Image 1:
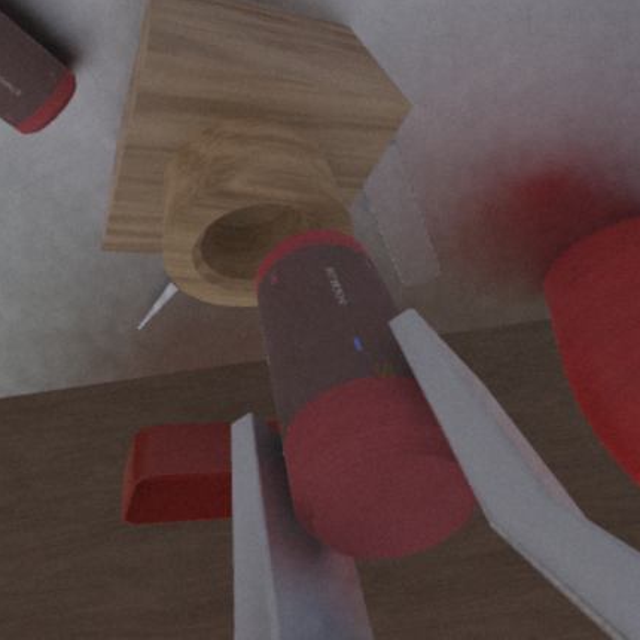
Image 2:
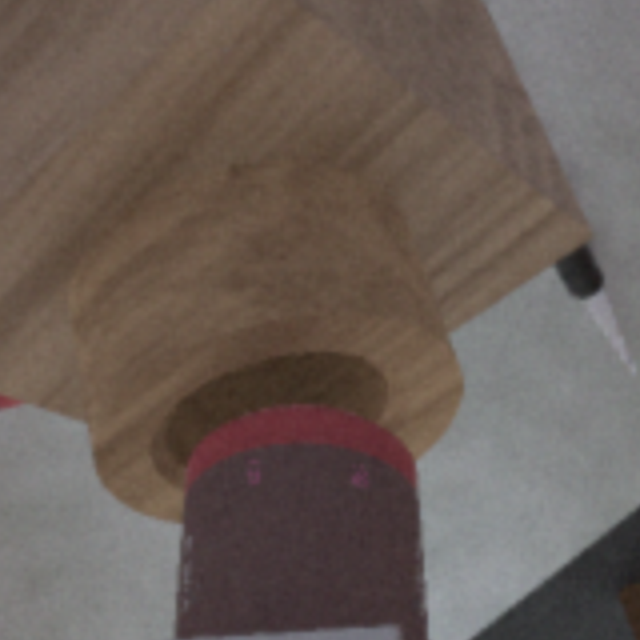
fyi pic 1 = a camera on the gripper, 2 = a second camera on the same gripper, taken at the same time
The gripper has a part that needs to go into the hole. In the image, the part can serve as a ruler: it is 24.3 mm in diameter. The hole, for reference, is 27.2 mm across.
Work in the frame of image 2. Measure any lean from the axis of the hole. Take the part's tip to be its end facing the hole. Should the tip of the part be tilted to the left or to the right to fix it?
The tip should be tilted to the left.

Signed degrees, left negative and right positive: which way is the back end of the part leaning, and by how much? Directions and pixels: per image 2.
-12°

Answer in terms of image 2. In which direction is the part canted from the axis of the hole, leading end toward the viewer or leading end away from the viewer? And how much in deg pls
away, 7°

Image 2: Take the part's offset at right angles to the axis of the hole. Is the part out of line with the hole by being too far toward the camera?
Yes

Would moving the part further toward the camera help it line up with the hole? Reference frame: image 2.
No
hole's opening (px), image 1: x=259, y=251
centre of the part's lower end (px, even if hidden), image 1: x=311, y=272
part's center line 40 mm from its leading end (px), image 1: x=390, y=497
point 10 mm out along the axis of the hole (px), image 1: x=267, y=290
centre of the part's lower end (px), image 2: x=301, y=463
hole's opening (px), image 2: x=281, y=432
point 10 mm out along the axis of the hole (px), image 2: x=300, y=505
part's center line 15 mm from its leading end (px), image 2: x=301, y=587
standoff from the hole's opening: 10.5 mm
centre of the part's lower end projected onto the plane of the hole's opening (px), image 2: x=280, y=383
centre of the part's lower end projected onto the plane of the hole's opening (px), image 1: x=299, y=232

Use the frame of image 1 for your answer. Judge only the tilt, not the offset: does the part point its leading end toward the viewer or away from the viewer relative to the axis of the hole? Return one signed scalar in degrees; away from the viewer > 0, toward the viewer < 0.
14

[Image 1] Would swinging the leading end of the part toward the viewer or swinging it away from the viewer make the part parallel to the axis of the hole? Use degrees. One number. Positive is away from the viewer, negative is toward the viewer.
-14

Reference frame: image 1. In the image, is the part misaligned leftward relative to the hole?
No

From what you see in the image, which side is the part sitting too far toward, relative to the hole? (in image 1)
The right
